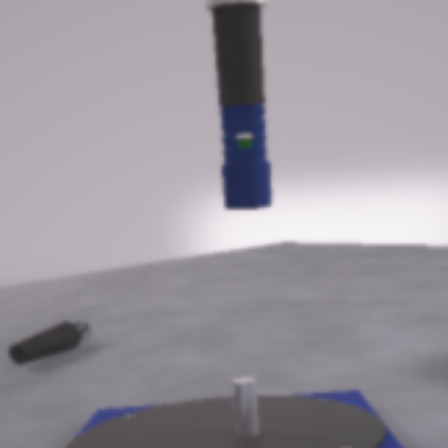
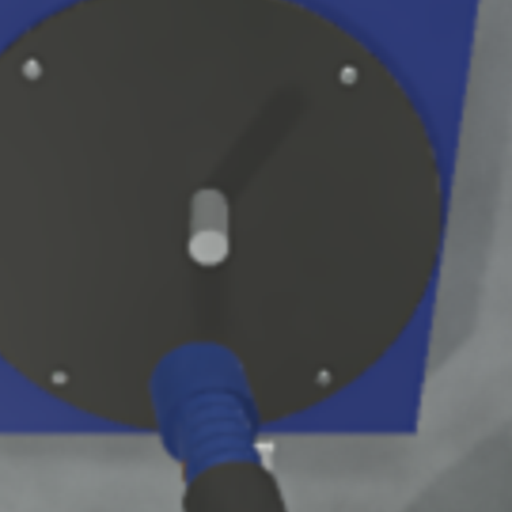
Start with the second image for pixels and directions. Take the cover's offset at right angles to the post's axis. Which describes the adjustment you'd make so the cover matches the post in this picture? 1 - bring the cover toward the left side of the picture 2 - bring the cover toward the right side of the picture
2
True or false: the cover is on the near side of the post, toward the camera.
True
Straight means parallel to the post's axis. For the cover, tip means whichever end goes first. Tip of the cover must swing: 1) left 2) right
2
